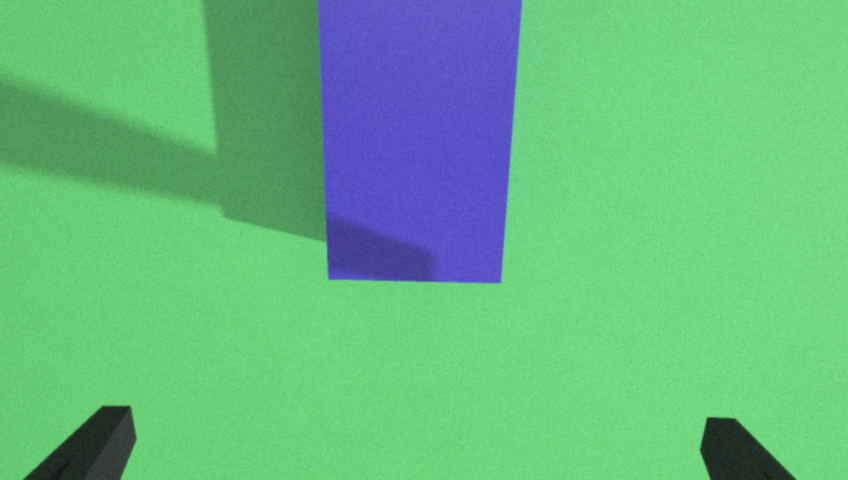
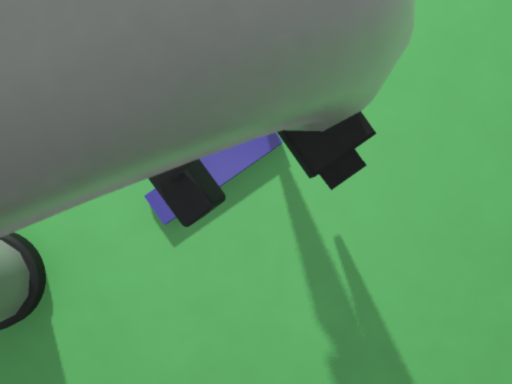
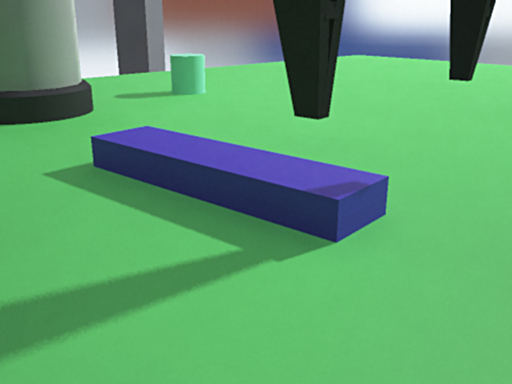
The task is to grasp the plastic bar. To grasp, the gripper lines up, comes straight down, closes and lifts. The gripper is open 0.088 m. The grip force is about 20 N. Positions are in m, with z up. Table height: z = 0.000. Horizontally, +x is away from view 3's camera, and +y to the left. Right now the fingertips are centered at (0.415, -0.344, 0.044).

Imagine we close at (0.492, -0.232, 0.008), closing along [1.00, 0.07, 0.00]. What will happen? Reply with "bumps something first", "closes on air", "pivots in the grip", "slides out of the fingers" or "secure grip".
slides out of the fingers
